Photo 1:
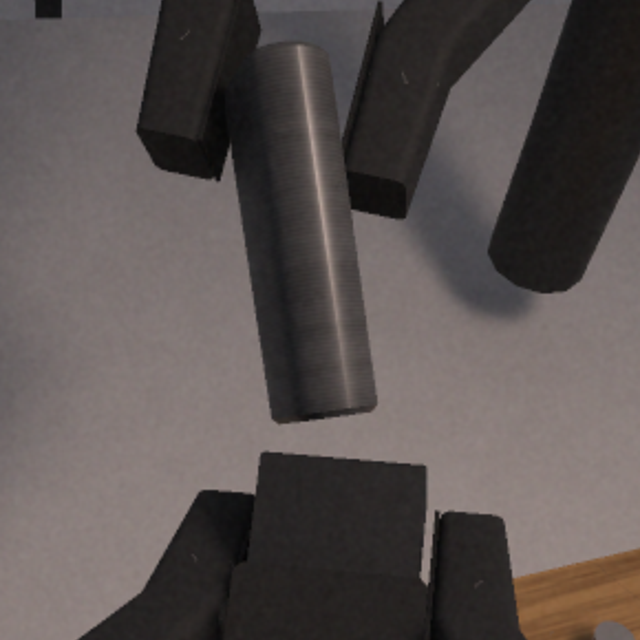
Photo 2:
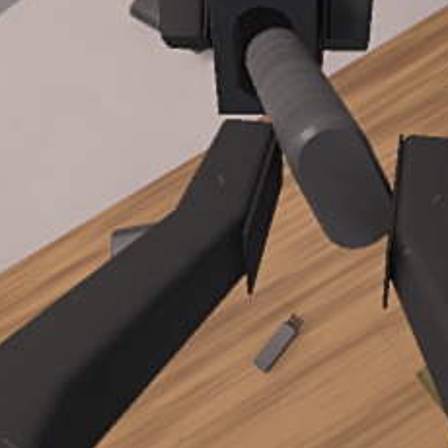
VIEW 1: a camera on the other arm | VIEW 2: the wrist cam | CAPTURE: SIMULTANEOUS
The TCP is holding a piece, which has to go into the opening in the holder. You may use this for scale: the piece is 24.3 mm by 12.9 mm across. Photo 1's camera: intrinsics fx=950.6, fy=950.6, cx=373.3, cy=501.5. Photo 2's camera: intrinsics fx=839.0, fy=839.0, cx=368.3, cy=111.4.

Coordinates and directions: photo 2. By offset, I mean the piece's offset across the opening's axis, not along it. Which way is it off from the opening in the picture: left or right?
Right
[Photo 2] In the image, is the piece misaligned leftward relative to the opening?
No
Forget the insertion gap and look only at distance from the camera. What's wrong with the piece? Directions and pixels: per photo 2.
Too close to the camera.
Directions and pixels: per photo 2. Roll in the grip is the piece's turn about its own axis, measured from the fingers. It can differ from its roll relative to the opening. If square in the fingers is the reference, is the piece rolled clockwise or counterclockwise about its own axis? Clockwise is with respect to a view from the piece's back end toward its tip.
Counterclockwise
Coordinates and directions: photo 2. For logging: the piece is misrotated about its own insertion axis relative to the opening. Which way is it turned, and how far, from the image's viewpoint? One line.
counterclockwise 24 degrees
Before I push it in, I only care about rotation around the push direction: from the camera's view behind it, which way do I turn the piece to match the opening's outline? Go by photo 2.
Clockwise
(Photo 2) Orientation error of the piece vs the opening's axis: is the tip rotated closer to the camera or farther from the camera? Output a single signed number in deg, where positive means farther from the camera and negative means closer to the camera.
17
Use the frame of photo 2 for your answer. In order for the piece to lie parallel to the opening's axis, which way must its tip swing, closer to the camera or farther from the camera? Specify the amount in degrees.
Closer, 17 deg
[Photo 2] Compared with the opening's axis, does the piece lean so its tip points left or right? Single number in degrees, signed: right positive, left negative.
-11
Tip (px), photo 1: [323, 418]
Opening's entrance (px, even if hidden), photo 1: [352, 482]
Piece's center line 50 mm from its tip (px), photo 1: [275, 82]
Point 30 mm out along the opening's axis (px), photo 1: [372, 294]
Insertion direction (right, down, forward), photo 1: [-0.10, 0.98, -0.17]
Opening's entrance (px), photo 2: [264, 55]
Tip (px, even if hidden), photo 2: [287, 79]
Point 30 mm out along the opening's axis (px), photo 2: [255, 144]
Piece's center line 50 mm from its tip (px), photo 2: [344, 185]
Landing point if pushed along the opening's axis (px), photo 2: [289, 54]
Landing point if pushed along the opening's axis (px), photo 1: [317, 478]
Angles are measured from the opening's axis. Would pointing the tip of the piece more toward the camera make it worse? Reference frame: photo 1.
No
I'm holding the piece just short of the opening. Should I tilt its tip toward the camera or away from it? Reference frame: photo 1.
Toward the camera.
